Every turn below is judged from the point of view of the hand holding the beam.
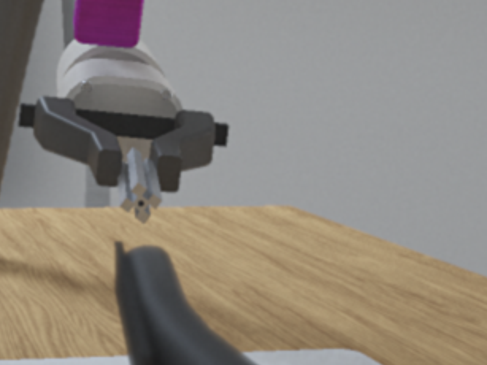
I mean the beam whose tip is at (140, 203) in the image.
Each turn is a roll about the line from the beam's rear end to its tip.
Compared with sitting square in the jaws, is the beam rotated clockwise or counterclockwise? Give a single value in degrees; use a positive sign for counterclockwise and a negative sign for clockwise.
31
